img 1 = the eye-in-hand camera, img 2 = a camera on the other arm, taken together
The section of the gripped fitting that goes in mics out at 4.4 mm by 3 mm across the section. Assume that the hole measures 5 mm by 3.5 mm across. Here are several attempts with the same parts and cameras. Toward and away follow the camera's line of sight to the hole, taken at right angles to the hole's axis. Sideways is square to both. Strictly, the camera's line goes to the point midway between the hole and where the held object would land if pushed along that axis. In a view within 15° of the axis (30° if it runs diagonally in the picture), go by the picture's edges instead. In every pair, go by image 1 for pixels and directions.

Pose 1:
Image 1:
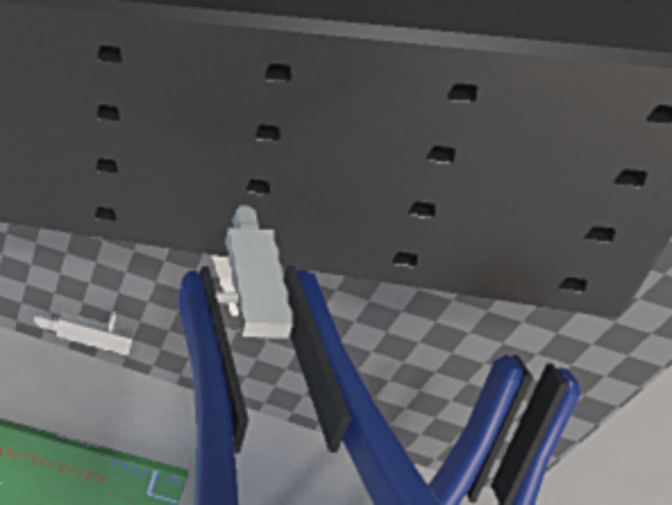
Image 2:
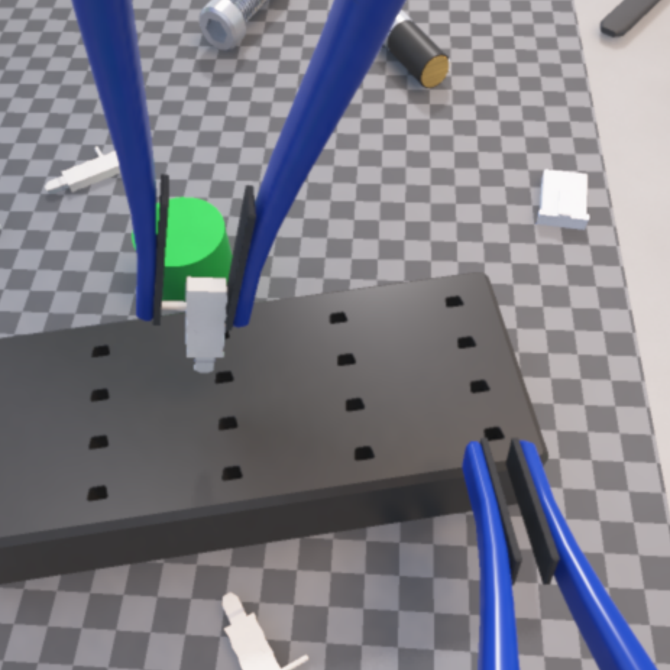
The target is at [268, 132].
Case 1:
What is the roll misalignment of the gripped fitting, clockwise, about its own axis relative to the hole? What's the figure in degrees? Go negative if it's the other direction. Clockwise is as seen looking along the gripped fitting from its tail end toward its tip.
+2.3
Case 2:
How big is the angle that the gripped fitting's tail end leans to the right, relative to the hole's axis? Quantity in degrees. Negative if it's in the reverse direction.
+12.1
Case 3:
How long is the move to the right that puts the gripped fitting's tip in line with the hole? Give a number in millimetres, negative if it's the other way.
+2.7
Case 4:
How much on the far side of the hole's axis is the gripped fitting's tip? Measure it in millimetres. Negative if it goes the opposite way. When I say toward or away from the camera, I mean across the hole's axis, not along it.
+7.3
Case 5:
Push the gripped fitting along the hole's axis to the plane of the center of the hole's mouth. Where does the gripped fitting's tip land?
[250, 160]

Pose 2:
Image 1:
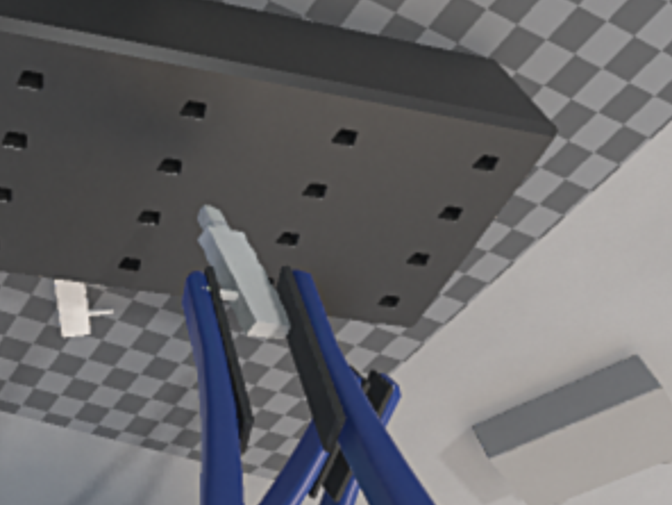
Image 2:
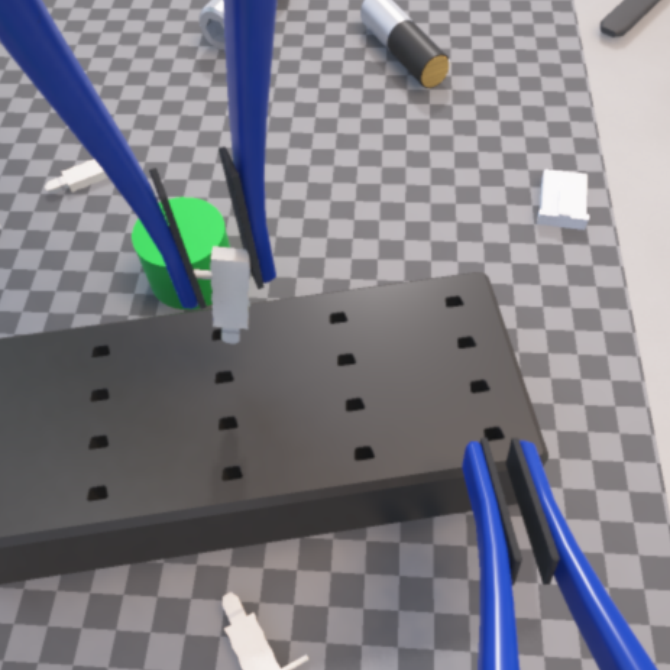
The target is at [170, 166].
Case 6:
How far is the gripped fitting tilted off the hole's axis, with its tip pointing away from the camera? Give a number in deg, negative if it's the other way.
-5.2
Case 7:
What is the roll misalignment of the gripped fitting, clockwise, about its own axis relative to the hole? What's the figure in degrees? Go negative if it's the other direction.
+8.7
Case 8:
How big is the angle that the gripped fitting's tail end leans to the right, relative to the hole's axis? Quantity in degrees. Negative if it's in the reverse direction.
+7.4
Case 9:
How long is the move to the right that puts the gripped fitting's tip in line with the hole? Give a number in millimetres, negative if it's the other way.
-4.2
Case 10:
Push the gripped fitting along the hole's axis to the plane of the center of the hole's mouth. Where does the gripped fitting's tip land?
[192, 165]

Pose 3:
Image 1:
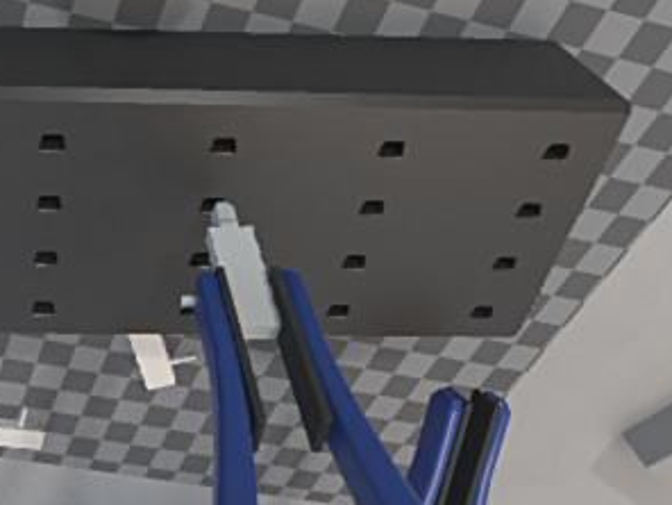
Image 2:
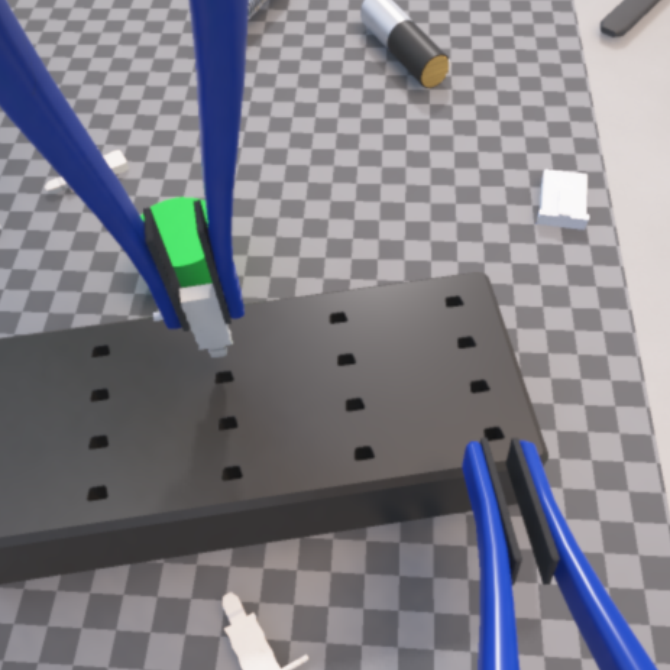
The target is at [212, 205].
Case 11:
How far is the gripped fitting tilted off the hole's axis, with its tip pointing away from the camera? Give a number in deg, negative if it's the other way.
-7.6
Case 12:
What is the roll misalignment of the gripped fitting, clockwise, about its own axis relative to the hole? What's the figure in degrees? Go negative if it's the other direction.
-1.8
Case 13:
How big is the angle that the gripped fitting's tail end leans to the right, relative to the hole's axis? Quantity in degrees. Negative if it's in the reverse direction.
-2.7
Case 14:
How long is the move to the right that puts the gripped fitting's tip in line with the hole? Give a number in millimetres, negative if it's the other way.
-1.7
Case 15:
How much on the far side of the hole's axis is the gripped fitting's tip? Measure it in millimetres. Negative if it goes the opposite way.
-3.4
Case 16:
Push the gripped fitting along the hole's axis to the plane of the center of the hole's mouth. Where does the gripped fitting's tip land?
[216, 189]
